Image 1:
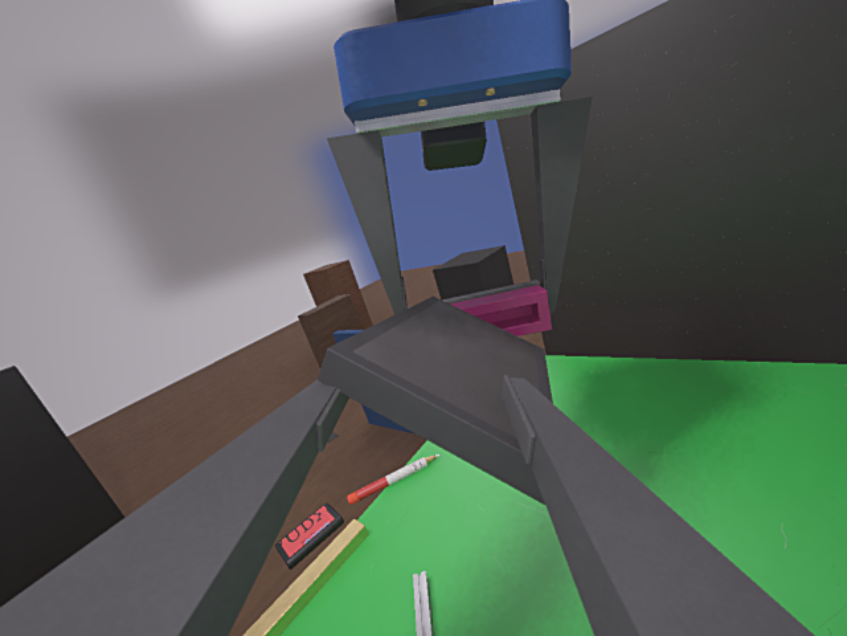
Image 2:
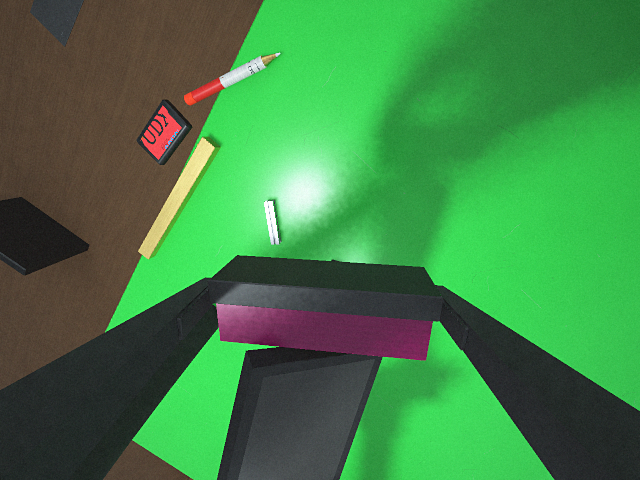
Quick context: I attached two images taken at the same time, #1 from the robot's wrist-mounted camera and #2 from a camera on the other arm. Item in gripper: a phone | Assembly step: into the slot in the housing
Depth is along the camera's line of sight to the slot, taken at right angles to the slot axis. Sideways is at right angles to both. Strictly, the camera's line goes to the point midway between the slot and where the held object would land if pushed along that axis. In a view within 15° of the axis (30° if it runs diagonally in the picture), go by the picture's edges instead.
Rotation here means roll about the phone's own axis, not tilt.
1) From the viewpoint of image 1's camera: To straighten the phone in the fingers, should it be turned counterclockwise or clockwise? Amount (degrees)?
counterclockwise, 21 degrees

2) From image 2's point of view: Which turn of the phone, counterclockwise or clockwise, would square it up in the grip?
clockwise

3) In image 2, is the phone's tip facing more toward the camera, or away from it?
toward

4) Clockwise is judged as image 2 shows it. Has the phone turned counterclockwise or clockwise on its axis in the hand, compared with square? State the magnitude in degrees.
counterclockwise, 21 degrees
